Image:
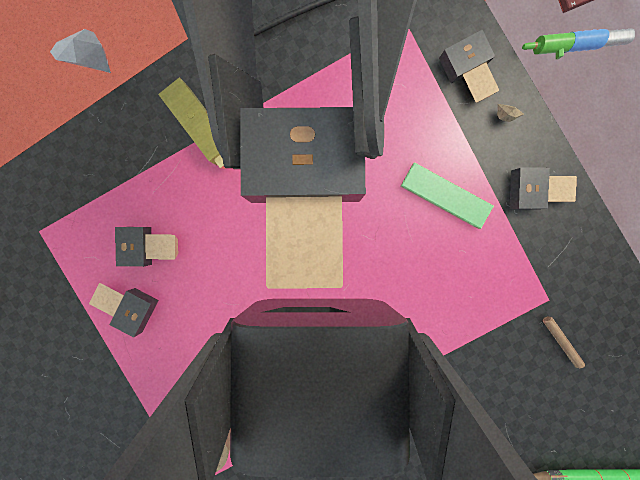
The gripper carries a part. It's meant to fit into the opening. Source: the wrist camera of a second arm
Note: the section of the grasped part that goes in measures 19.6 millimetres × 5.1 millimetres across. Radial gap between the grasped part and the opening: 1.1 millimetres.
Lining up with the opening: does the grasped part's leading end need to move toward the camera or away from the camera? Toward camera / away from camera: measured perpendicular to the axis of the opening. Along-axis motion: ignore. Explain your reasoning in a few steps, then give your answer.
Tip at [305, 287], opening at [306, 309]
Gap along the axis ≈ 6.7 mm
Pushed straight in, it lands at [305, 312]
Its miss has a component of 3.1 px toward the camera
Scale that way ≈ 0.79 px/mm
Offset = 3.1 / 0.79 = 3.9 mm
Answer: away
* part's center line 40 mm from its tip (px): [303, 137]
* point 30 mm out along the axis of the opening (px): [306, 201]
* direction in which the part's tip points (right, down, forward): [0.01, 1.00, -0.04]
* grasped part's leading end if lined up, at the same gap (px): [306, 285]
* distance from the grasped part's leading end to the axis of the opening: 4.0 mm
